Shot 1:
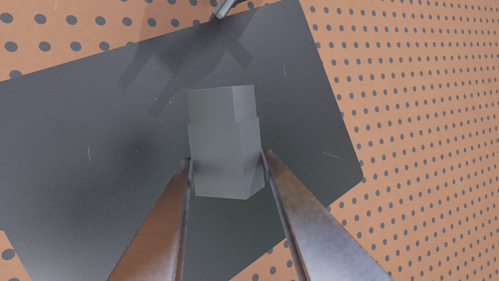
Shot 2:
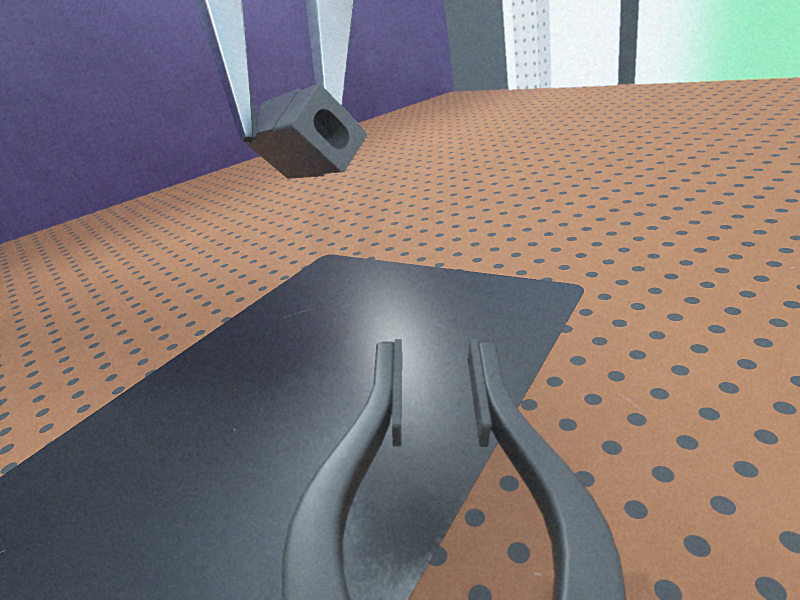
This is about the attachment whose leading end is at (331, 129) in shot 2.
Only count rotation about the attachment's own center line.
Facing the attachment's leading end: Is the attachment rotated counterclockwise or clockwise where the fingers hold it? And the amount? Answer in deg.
32 deg clockwise

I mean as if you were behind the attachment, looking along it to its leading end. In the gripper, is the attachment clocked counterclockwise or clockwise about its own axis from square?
counterclockwise

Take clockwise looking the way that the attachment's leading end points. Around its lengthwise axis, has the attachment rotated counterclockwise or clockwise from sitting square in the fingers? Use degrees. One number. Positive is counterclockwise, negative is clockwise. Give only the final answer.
32

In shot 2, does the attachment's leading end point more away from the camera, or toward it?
toward
